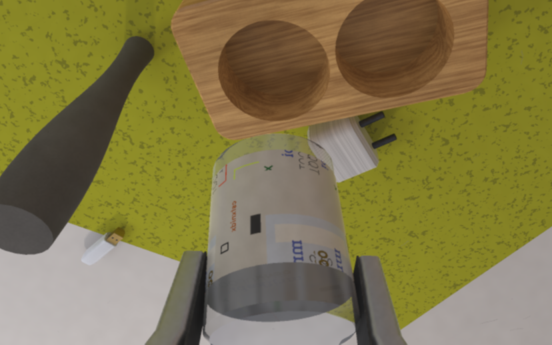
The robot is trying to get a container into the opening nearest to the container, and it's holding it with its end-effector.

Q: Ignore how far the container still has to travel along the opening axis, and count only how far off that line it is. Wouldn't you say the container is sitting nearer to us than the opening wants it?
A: No
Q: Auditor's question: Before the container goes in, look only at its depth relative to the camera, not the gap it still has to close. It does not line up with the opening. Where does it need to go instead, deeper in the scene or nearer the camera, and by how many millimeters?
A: Nearer the camera, 18.0 mm
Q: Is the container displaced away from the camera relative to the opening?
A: Yes
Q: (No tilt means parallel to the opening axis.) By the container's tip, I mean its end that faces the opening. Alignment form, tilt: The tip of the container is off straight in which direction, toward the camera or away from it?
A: The tip is off straight by 11° toward the camera.
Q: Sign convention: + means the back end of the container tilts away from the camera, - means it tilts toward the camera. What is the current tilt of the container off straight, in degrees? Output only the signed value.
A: +11
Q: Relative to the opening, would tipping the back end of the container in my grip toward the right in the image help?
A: No
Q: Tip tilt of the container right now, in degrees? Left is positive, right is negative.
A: +6°
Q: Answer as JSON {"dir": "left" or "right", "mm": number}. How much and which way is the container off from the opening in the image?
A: {"dir": "right", "mm": 2.7}
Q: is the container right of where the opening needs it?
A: yes
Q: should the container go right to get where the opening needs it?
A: no
